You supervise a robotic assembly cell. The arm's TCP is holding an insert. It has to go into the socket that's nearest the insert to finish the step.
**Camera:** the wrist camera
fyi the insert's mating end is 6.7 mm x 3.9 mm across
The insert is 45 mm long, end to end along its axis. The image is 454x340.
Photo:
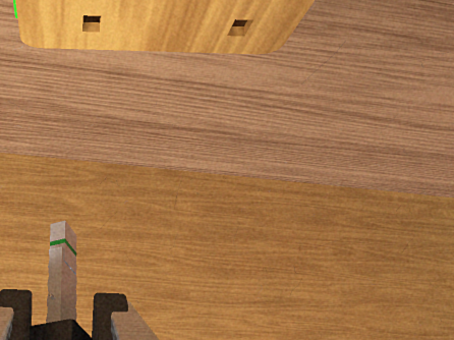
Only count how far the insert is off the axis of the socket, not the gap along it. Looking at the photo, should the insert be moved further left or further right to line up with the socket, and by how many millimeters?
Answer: Further right, 5.3 mm
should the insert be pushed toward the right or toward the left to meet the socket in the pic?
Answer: toward the right
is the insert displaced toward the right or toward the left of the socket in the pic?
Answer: toward the left
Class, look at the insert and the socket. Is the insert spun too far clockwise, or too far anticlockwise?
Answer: anticlockwise
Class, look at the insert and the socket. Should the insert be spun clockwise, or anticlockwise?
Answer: clockwise
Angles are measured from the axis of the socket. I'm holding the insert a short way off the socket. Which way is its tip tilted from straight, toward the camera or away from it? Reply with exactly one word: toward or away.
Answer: away
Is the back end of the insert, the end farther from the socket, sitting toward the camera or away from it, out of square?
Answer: Toward the camera
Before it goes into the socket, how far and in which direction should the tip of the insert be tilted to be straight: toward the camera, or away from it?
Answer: 21° toward the camera
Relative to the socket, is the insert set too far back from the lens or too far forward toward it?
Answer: Too far back from the lens, 3.0 mm.
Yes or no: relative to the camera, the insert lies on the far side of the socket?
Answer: Yes
